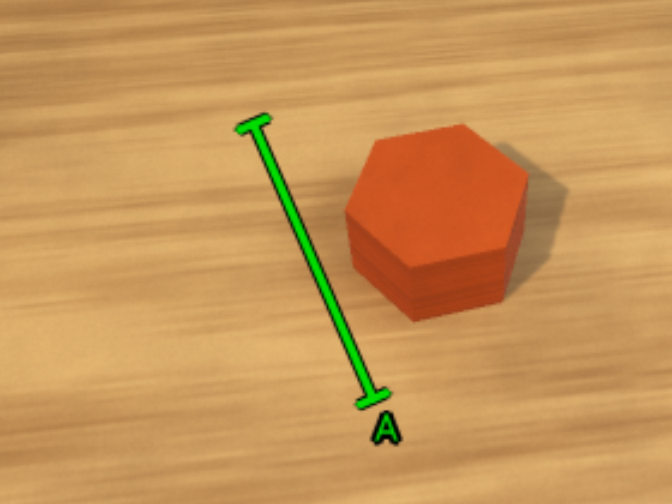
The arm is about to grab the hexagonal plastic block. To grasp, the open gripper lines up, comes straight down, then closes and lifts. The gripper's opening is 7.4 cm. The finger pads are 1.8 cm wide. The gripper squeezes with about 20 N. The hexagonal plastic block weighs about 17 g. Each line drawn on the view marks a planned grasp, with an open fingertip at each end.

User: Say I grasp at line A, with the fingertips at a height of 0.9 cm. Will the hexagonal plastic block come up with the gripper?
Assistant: No
